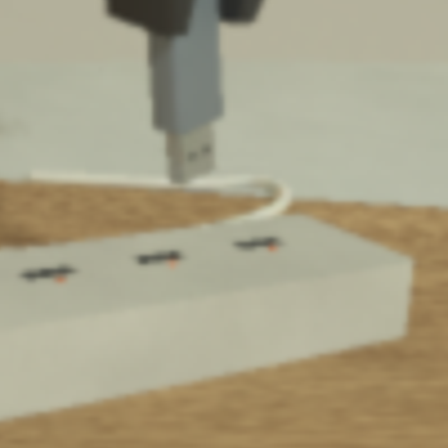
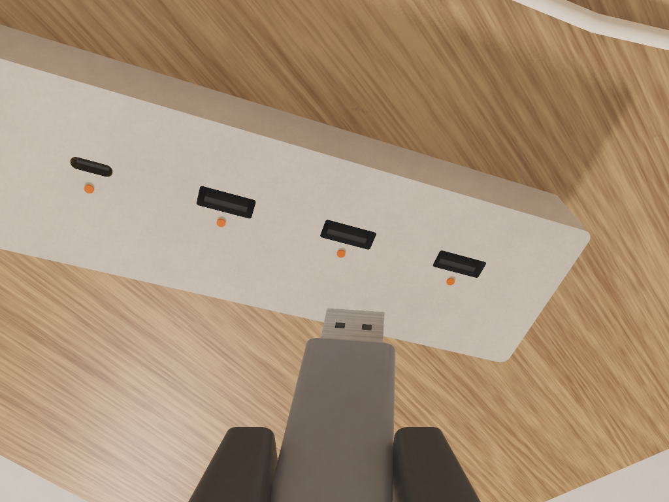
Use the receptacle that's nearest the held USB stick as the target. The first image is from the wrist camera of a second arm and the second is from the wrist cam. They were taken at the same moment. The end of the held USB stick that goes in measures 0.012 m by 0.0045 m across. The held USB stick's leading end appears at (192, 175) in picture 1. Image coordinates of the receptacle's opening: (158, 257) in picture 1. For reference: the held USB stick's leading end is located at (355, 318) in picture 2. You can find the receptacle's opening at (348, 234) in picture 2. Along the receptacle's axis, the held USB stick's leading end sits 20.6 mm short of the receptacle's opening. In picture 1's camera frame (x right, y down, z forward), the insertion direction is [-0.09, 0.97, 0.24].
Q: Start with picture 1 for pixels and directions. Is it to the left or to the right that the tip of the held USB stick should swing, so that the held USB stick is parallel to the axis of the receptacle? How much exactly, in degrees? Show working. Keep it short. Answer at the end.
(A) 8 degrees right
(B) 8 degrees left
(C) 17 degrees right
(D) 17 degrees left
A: Tip at (192, 175)
30 mm back along its center line: (184, 43)
If it were straight, that would be at (202, 40)
The difference has a component of 18.6 px to the left
At about 4.67 px/mm, that's 18.6 / 4.67 = 4.0 mm
Its tail end leans asin(4.0 / 30) = 8° that way, so its tip points to the right
Answer: B
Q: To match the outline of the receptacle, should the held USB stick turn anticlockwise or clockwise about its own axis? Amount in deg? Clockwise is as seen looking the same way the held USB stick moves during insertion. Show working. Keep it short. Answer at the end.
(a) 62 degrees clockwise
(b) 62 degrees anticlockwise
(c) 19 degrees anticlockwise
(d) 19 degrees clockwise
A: Across its tip, its midline runs from (184, 174) to (201, 177)
Matched to the receptacle, that would run from (187, 173) to (198, 178)
So it's rolled about 19° anticlockwise
Answer: d
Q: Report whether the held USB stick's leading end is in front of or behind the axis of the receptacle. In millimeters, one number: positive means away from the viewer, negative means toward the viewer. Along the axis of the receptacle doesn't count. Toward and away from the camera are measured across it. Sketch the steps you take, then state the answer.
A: Picture 1: tip at (192, 175), receptacle at (158, 257)
Picture 2: tip at (355, 318), receptacle at (348, 234)
Let g be the gap along the axis, d the offset away from picture 1's camera, and s the offset to the right in picture 1
s ≈ 6.5 mm
In picture 1 it looks 18.3 mm out along the axis: 0.95 g + 0.3 d = 18.3
In picture 2 it looks -0.6 mm across the axis (right is positive): 0.87 d + 0.5 s = -0.6
Solving: g = 20.7 mm, d = -4.4 mm
Answer: -4.4
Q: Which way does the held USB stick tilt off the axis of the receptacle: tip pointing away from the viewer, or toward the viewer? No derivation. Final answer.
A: Away
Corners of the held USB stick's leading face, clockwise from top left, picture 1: (168, 182), (200, 166), (217, 169), (184, 185)
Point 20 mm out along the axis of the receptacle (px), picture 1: (163, 171)
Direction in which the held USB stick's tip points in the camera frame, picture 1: [0.03, 0.94, 0.34]
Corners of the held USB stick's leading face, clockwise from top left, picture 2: (326, 307), (384, 311), (383, 328), (326, 324)
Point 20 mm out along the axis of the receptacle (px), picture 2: (354, 286)
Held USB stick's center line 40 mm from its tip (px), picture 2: (333, 484)
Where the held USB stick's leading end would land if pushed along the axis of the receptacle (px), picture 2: (349, 262)
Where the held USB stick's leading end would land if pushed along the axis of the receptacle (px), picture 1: (186, 265)
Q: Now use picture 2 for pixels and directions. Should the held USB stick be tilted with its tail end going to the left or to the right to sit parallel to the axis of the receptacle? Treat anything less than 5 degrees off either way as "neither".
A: Right
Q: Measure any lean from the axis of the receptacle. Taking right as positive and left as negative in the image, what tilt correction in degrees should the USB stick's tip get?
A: -8°
